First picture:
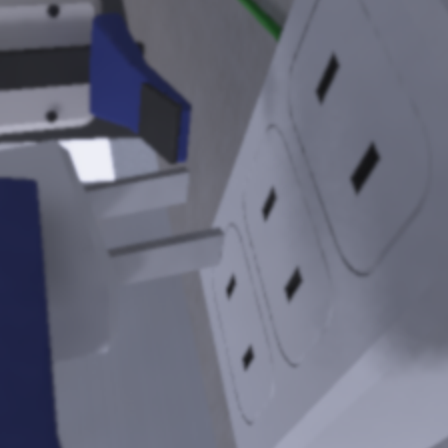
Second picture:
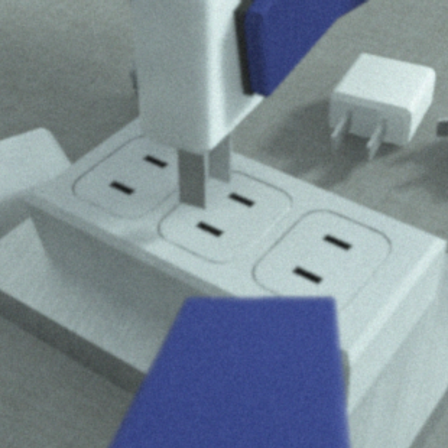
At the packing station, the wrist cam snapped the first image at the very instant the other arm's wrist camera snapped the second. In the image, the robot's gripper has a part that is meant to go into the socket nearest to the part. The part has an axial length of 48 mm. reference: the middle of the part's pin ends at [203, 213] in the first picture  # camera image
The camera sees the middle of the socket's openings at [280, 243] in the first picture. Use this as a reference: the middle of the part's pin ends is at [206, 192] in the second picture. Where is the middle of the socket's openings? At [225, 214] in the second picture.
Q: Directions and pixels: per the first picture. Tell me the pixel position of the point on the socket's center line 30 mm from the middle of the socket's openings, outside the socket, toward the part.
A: [70, 251]
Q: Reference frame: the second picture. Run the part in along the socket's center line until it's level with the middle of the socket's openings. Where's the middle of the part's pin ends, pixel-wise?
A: [211, 225]
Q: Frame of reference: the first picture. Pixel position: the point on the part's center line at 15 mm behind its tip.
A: [105, 232]
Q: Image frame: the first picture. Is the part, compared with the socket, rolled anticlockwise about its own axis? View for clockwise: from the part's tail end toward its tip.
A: yes
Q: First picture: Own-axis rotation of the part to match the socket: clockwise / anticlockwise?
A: clockwise
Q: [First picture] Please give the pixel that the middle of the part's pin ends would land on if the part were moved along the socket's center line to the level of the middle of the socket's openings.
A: [272, 210]
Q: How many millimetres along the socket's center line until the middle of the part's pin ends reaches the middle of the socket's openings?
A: 10 mm
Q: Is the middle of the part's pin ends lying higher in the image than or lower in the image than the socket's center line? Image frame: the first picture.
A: higher
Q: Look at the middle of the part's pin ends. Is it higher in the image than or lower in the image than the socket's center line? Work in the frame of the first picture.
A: higher
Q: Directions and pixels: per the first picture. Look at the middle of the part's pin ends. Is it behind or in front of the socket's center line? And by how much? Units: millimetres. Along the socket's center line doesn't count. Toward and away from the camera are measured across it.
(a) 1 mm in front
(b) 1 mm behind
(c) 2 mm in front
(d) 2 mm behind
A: d
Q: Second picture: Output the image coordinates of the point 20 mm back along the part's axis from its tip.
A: [205, 108]
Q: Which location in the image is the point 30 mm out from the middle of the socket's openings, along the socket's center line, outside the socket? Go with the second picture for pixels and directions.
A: [212, 103]
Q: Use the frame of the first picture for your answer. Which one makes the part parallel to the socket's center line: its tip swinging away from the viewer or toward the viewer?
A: toward
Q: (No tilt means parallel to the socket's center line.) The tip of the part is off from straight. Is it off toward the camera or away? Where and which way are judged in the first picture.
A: away
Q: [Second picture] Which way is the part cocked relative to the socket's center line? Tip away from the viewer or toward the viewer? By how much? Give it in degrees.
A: toward, 7°
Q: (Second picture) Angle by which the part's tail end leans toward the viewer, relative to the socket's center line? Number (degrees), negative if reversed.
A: -7
